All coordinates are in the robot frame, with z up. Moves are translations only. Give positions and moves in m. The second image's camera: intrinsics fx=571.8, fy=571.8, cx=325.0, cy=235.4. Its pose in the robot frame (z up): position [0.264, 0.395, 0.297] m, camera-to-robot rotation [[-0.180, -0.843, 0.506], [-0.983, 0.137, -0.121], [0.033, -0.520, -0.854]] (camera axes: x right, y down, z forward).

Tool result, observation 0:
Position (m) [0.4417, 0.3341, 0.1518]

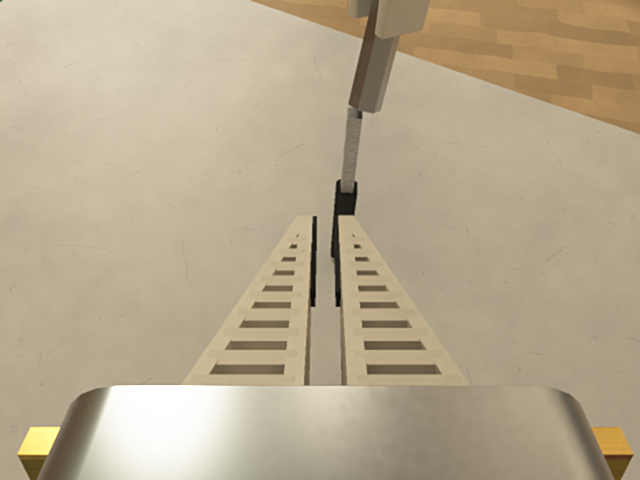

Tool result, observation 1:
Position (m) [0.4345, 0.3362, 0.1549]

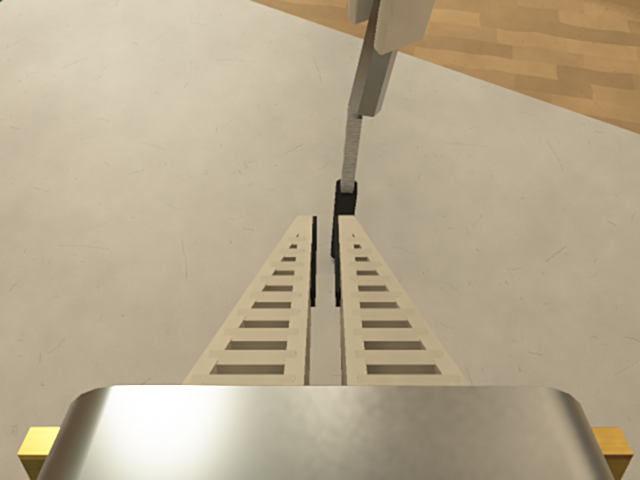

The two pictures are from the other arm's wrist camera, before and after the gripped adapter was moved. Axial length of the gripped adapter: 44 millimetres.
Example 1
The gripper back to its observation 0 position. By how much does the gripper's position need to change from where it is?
[0.0072, -0.0021, -0.0031]
